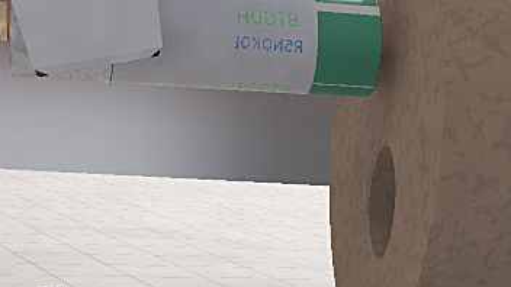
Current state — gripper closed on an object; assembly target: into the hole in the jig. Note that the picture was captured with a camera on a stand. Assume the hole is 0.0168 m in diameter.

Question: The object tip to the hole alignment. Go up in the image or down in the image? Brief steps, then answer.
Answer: Tip at (371, 47), hole at (379, 202)
Gap along the axis ≈ 3.1 mm
Pushed straight in, it lands at (391, 50)
Its miss has a component of 152.7 px up in the image
Scale that way ≈ 6.88 px/mm
Offset = 152.7 / 6.88 = 22.2 mm
Final answer: Down
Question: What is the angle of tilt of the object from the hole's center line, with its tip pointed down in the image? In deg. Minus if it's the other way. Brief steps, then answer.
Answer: Tip at (371, 47)
30 mm back along its center line: (161, 32)
If it were straight, that would be at (161, 25)
The difference has a component of 7.3 px down in the image
At about 7.39 px/mm, that's 7.3 / 7.39 = 1.0 mm
Its rear end leans asin(1.0 / 30) = 2° that way, so its tip points up in the image
Final answer: -2
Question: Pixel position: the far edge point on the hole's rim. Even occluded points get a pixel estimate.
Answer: (366, 198)
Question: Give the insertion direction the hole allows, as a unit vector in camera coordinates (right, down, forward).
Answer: [0.95, 0.03, 0.30]
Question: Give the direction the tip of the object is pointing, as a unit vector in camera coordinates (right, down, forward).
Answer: [0.95, 0.00, 0.31]
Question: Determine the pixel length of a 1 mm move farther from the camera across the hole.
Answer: 1.7
